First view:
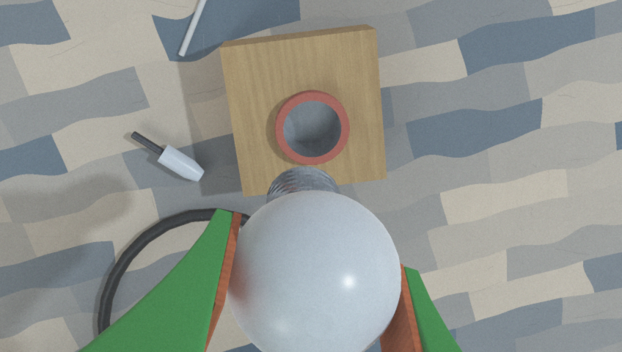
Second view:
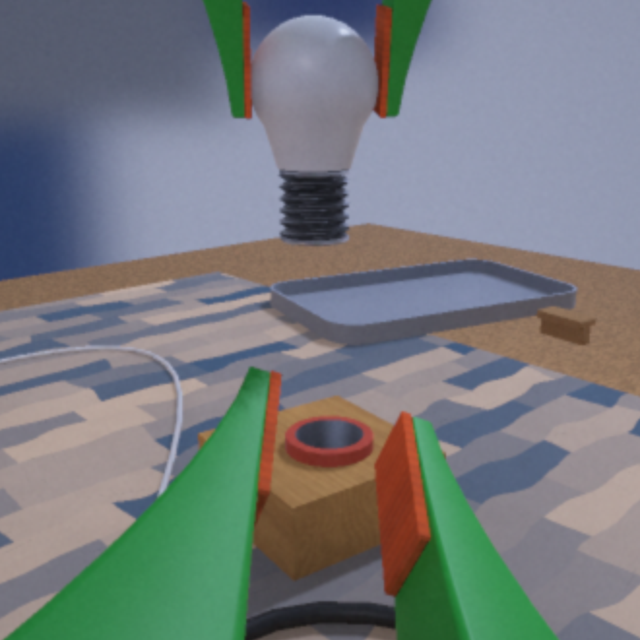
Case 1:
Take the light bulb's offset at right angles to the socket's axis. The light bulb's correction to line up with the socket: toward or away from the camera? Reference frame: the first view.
Toward
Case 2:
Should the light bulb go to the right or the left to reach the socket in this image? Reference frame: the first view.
The right
